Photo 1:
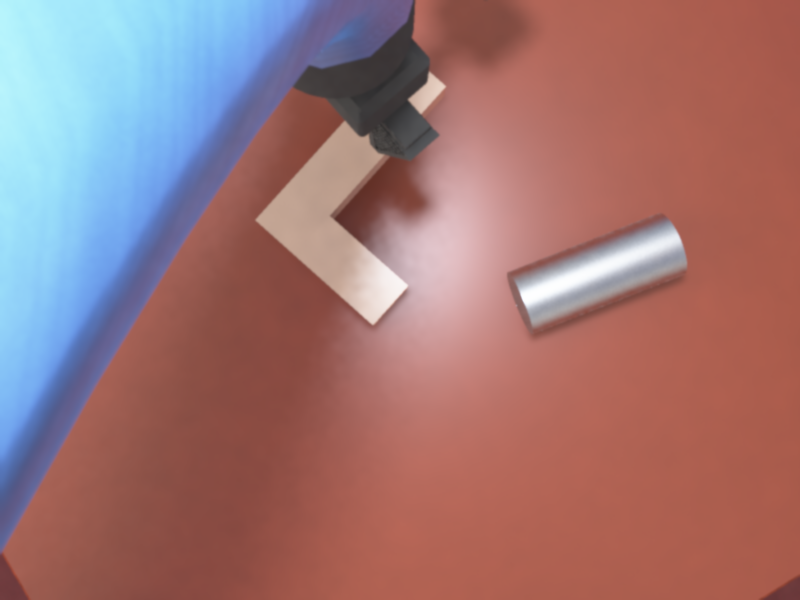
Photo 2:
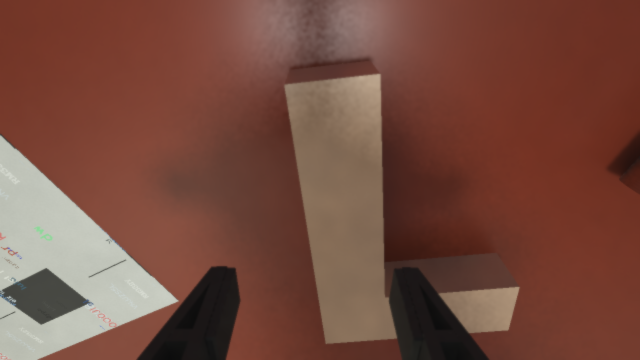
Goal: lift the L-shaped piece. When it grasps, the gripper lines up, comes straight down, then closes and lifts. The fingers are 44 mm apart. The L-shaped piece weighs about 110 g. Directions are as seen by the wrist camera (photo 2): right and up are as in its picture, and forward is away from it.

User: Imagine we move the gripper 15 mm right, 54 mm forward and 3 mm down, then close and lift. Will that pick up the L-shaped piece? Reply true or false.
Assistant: true

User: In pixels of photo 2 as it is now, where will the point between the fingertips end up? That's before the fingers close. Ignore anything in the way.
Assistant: (349, 254)

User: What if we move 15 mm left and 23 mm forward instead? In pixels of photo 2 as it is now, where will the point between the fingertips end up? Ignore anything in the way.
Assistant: (275, 264)

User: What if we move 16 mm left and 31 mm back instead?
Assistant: (232, 332)
